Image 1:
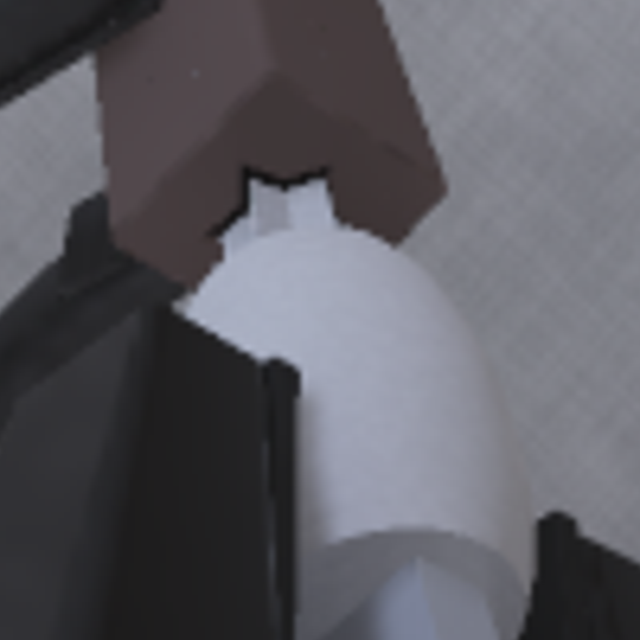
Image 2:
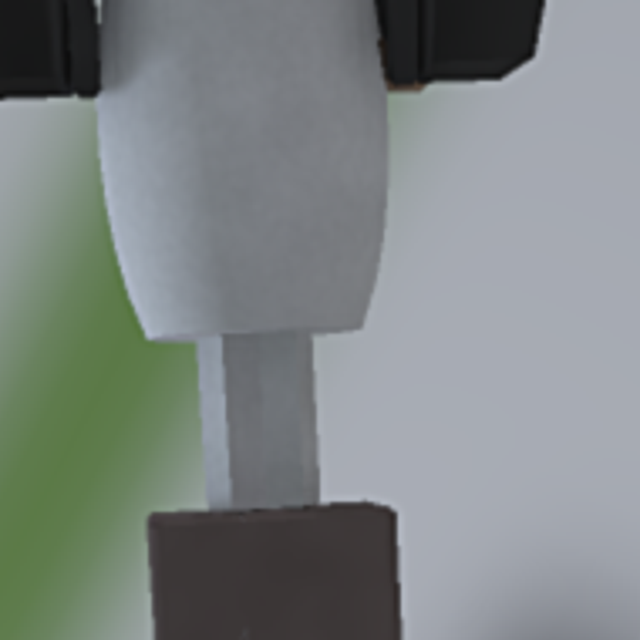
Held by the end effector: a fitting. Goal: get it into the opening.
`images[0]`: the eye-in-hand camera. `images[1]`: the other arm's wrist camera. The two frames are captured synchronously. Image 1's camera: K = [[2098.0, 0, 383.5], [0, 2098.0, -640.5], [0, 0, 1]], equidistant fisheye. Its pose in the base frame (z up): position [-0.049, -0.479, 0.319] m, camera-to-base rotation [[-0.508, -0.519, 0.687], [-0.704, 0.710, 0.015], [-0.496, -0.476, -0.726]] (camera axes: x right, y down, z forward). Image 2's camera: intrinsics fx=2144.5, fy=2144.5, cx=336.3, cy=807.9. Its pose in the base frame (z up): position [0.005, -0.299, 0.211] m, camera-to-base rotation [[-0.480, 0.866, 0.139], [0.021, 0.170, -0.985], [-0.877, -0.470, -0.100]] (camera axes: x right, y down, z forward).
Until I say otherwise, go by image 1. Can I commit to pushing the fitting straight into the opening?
Yes. It's lined up and straight, so guide it straight in.
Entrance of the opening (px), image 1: x=281, y=217
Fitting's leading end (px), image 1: x=281, y=218
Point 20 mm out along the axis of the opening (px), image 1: x=331, y=422
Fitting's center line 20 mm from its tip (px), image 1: x=331, y=424
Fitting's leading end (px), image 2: x=265, y=507
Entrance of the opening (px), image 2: x=265, y=509
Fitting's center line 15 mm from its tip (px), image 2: x=251, y=264
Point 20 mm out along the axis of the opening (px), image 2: x=246, y=184
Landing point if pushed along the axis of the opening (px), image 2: x=265, y=509
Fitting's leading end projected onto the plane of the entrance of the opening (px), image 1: x=281, y=217
